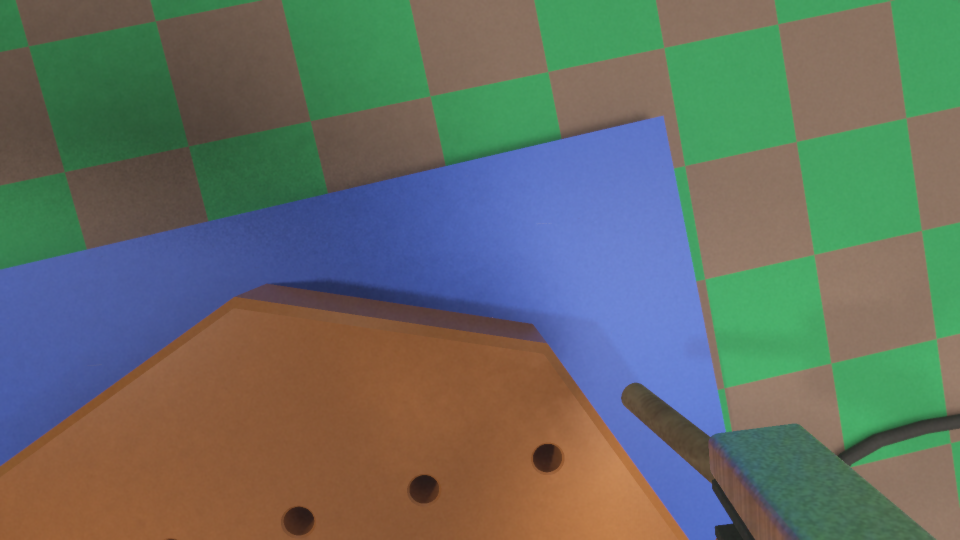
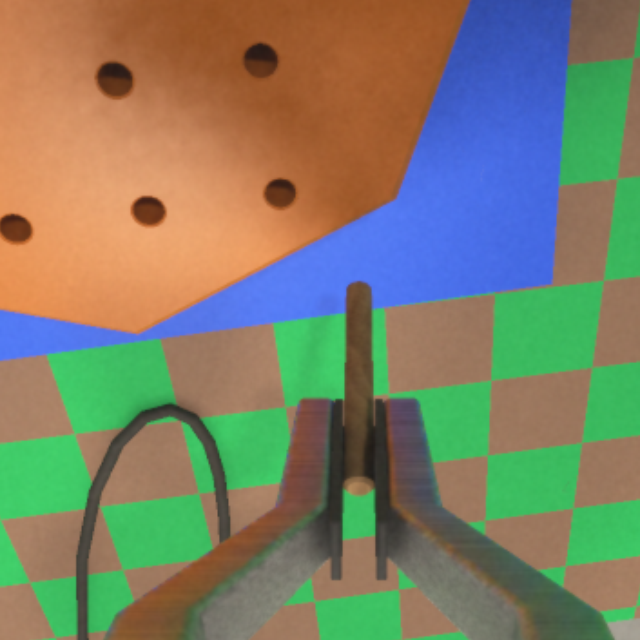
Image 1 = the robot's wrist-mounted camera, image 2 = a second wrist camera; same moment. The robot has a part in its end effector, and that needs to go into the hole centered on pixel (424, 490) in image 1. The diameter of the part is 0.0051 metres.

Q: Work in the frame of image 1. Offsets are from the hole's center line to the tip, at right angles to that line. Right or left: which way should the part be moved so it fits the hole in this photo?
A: left
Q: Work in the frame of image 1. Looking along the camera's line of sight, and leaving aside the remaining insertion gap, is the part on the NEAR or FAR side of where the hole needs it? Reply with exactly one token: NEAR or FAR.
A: NEAR
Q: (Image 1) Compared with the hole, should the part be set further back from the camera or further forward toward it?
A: Further back
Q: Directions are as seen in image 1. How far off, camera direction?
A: 8.9 mm too close to the camera.
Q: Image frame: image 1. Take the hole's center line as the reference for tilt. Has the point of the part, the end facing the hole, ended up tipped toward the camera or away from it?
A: Toward the camera
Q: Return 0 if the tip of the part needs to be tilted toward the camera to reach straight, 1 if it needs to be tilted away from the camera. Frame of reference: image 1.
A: 1
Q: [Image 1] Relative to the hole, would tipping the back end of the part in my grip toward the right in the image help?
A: No
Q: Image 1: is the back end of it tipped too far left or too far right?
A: right
